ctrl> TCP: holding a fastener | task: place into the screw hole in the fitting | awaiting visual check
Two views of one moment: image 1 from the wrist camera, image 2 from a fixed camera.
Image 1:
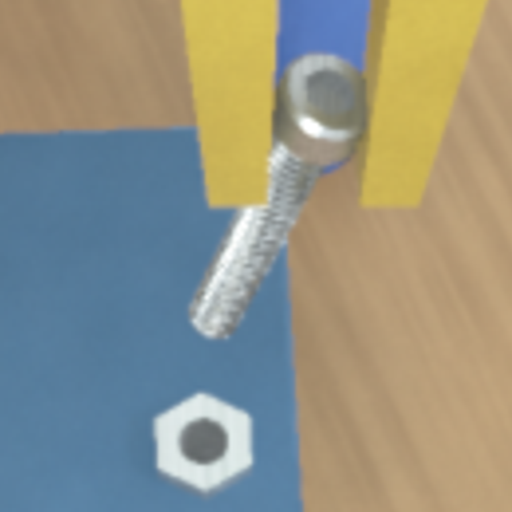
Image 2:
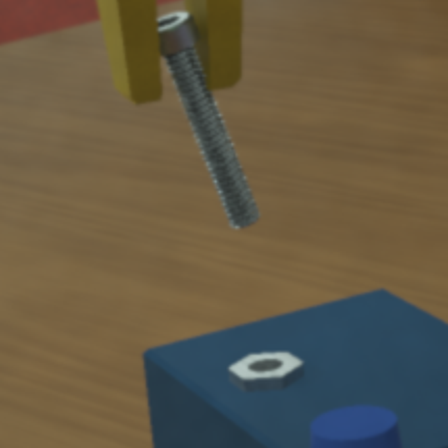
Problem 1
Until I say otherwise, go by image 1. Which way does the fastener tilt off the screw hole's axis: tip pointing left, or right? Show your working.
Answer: Tip at (213, 316)
30 mm back along its center line: (294, 160)
If it were straight, that would be at (212, 152)
The difference has a component of 82.0 px right
At about 10.2 px/mm, that's 82.0 / 10.2 = 8.0 mm
Its top leans asin(8.0 / 30) = 15° that way, so its tip points left
Answer: Left

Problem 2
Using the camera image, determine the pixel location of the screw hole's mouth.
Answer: (203, 441)

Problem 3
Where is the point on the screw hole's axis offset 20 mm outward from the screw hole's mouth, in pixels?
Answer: (202, 362)

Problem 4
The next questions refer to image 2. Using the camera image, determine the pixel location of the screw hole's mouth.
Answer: (265, 365)

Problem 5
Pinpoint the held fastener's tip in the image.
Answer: (245, 221)

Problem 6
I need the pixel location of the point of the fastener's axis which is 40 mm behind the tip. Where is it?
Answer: (168, 25)

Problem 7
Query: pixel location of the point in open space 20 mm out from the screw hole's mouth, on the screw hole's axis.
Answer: (255, 263)

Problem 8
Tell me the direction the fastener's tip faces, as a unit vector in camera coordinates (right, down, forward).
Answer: [0.30, 0.90, 0.32]

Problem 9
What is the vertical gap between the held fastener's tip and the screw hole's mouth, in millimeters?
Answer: 28.8 mm

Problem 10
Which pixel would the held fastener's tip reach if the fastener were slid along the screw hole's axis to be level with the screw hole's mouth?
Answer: (260, 368)

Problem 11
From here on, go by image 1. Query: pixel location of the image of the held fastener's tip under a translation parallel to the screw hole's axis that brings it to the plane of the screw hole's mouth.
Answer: (214, 435)
